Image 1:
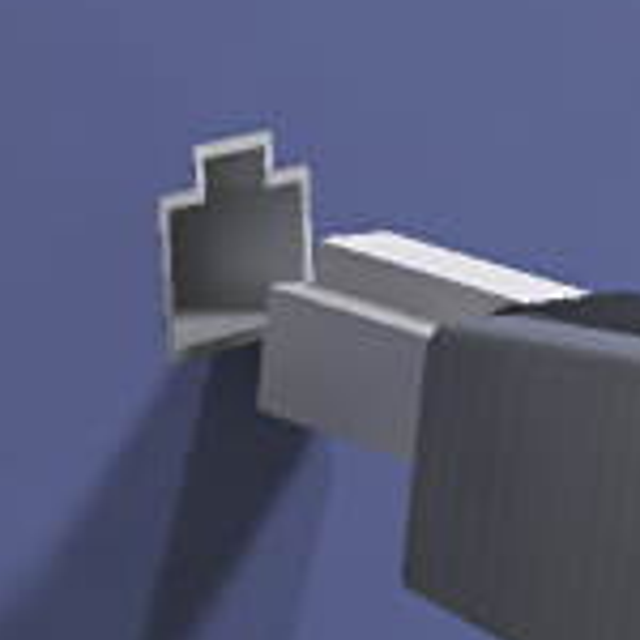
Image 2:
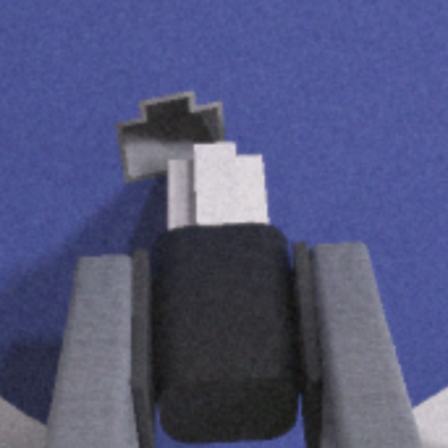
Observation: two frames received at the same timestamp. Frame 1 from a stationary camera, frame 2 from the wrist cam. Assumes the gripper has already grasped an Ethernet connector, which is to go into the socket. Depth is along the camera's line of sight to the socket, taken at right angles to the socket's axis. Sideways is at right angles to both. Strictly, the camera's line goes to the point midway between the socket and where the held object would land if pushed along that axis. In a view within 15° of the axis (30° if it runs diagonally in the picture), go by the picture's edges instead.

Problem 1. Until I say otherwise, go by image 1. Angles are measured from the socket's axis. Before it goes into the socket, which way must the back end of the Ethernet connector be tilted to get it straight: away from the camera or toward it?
The back end must be tilted 11° away from the camera.

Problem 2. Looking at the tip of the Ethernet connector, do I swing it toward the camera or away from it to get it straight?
Toward

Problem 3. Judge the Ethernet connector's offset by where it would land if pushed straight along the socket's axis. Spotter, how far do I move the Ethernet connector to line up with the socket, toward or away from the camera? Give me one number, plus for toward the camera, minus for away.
+5.2 mm

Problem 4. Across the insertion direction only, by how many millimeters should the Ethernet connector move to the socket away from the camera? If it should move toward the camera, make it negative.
-5.2 mm

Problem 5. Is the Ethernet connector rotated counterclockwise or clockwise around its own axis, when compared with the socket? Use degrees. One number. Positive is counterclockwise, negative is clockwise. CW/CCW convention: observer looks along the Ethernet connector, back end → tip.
-2
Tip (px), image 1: (338, 336)
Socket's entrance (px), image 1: (238, 263)
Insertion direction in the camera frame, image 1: [-0.82, -0.10, 0.56]
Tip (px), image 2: (216, 177)
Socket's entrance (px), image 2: (172, 142)
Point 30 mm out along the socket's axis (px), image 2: (229, 270)
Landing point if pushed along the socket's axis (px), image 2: (210, 165)
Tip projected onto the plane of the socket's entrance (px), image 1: (290, 333)

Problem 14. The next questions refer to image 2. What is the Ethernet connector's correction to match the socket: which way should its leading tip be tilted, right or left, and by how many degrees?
Left, 14 degrees

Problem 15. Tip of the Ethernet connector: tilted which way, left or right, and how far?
14° to the right
